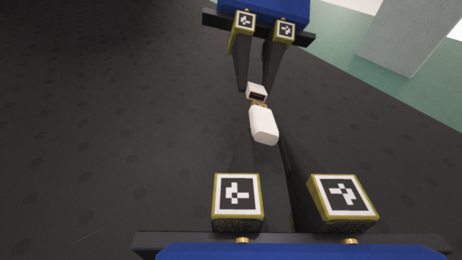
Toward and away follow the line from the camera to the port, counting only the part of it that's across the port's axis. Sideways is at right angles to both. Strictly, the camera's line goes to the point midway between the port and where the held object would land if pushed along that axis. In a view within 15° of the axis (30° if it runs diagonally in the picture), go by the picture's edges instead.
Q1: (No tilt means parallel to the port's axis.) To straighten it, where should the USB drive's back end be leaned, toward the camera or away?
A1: It should be leaned toward the camera.

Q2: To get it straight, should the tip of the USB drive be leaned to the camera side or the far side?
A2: Lean it 2.6° to the far side.

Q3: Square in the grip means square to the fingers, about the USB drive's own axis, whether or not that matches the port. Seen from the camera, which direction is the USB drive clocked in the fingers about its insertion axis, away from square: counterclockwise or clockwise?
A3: clockwise

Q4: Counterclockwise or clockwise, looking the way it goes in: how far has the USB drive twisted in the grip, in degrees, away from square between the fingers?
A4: clockwise, 18.1 degrees

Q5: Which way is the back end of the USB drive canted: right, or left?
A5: It's canted left.

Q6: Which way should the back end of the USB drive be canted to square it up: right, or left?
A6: It should be canted right.

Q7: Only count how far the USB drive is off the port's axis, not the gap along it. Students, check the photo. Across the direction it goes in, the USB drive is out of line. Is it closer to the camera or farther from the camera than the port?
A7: Farther

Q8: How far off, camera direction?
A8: 4.6 mm too far from the camera.

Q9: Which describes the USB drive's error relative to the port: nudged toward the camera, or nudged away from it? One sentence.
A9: It's nudged away from the camera.
